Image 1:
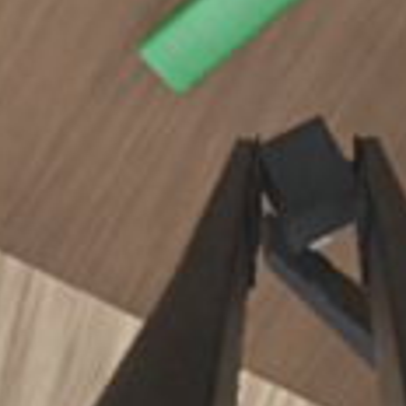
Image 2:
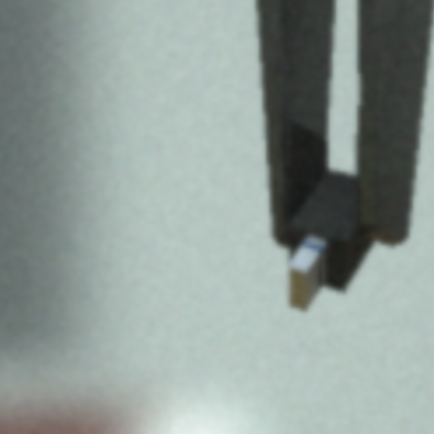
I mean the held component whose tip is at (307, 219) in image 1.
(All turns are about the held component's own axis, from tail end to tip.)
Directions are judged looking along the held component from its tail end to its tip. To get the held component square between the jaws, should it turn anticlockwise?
no

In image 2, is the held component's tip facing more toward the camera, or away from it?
toward

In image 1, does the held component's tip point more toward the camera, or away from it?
away
